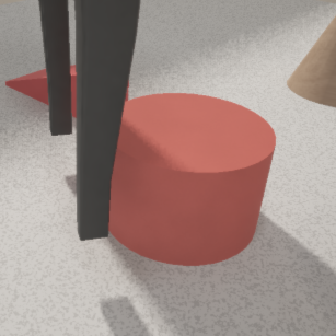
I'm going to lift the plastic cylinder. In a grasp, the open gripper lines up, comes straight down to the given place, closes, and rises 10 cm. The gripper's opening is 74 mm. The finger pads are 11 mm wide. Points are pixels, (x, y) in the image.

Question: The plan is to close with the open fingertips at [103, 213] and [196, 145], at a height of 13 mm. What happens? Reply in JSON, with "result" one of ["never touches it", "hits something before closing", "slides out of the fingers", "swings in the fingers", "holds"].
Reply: {"result": "holds"}
